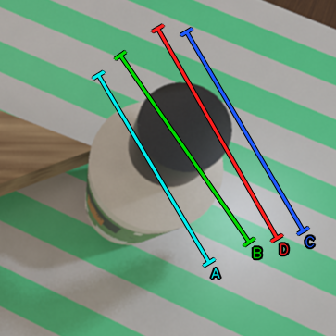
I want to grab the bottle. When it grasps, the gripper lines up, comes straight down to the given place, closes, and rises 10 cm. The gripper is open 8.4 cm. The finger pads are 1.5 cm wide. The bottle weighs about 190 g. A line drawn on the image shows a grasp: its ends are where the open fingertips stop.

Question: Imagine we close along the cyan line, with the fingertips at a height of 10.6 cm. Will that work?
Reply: Yes
